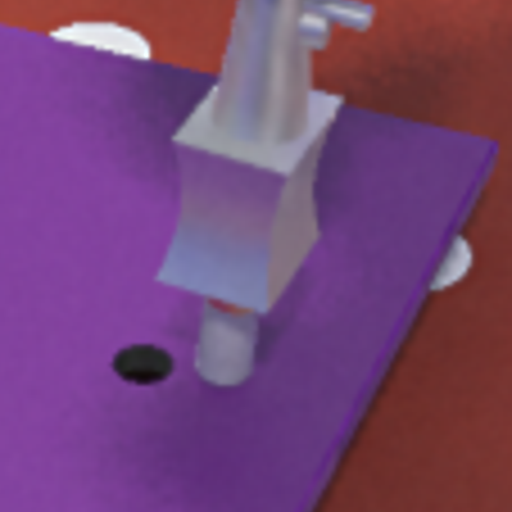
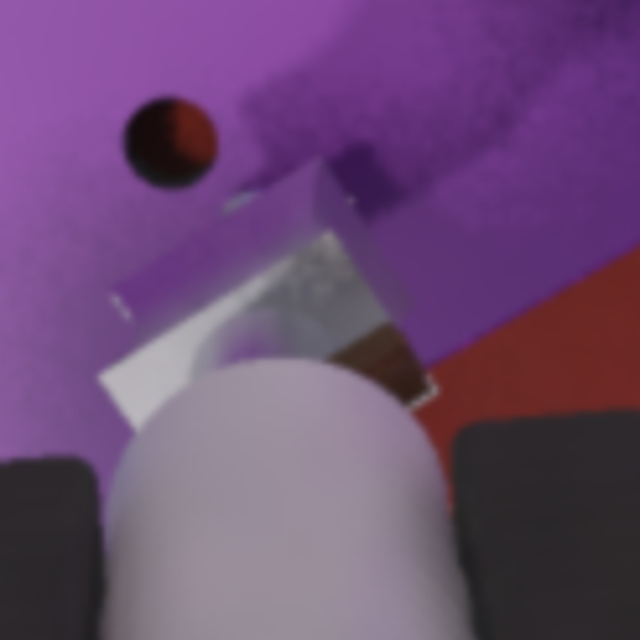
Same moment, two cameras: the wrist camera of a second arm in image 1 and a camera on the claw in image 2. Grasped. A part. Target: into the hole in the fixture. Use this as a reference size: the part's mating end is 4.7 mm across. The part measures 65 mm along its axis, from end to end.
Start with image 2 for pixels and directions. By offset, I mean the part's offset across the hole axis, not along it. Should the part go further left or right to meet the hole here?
left
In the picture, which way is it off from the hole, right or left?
right
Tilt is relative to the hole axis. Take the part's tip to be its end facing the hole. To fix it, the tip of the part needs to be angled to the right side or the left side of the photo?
It needs to be angled to the right side.
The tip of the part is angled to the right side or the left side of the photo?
It is angled to the left side.
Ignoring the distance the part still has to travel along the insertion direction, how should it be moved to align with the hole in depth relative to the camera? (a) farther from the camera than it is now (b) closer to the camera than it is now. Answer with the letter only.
b
